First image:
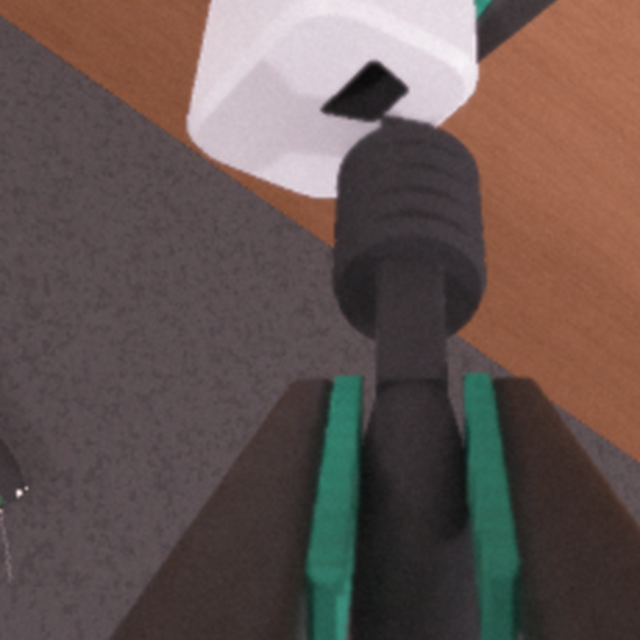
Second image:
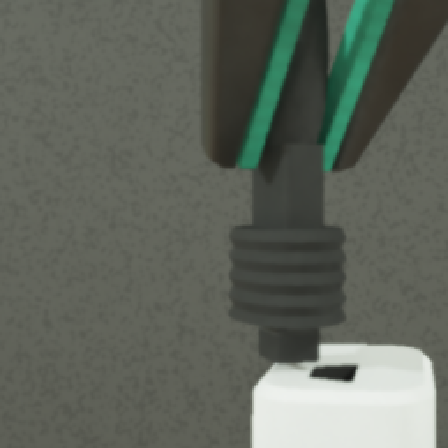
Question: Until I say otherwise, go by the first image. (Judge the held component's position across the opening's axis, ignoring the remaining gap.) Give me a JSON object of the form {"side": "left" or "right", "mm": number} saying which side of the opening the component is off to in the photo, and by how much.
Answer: {"side": "right", "mm": 3.9}

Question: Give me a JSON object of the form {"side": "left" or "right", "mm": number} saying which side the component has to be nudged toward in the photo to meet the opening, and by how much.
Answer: {"side": "left", "mm": 3.9}

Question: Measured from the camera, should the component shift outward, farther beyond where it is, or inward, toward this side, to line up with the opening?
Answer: Inward

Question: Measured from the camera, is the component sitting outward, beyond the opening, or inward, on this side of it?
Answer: Outward

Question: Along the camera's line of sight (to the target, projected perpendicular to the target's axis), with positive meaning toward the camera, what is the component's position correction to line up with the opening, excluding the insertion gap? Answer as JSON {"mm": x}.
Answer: {"mm": 5.6}

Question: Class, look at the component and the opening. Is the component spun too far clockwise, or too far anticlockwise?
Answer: anticlockwise

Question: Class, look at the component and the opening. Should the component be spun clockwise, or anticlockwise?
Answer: clockwise

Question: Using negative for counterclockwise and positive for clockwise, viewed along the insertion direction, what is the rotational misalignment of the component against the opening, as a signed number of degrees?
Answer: -35°
